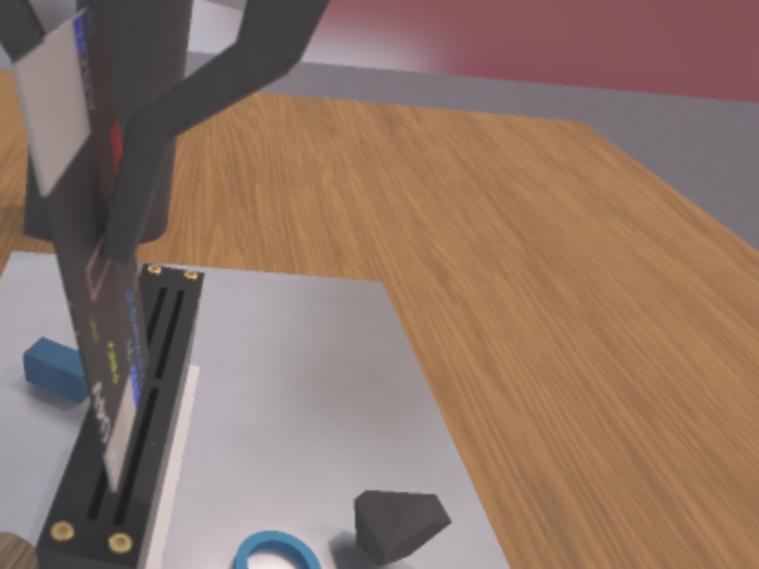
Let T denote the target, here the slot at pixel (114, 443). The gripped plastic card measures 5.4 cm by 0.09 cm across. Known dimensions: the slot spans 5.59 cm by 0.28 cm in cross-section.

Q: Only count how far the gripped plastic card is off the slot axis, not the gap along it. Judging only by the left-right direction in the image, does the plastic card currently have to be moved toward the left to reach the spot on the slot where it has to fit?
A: Yes
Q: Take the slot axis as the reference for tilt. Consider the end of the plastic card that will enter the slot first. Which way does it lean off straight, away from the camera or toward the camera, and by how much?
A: Toward the camera, 3°
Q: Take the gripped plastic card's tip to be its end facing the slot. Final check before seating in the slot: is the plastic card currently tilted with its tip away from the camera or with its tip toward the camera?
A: It is tilted with its tip 3° toward the camera.
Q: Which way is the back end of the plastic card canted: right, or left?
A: It's canted left.
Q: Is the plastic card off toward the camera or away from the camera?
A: toward the camera
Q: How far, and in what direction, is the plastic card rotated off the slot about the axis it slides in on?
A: 2 degrees counterclockwise
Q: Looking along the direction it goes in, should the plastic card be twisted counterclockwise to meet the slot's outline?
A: No.
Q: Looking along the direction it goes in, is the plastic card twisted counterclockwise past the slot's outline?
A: Yes.
